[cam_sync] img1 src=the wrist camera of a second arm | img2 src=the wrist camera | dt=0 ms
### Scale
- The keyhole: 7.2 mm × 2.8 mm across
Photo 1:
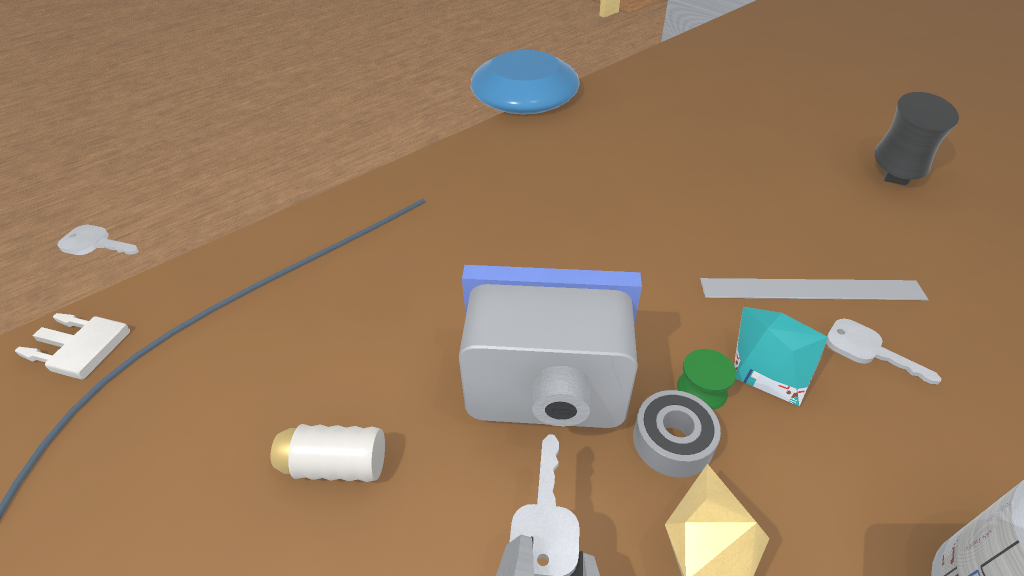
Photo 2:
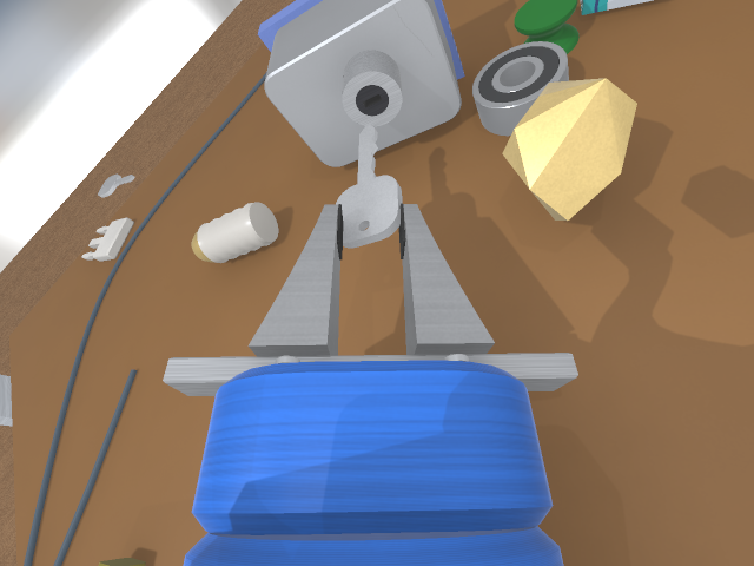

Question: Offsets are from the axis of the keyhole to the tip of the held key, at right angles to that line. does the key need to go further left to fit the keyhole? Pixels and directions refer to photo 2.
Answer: no
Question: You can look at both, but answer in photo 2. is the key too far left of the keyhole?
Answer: yes
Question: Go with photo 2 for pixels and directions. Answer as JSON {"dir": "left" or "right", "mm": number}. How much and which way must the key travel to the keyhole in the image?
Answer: {"dir": "right", "mm": 1.4}
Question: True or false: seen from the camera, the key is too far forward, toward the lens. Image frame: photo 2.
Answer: False
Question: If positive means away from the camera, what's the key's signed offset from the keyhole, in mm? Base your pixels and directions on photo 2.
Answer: +4.5 mm
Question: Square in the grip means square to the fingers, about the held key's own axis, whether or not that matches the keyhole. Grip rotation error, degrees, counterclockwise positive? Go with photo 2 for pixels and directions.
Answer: +28°
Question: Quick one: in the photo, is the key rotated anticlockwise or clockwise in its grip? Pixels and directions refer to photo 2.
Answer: It's rotated anticlockwise in its grip.
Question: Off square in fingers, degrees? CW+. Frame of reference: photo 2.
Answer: -28°
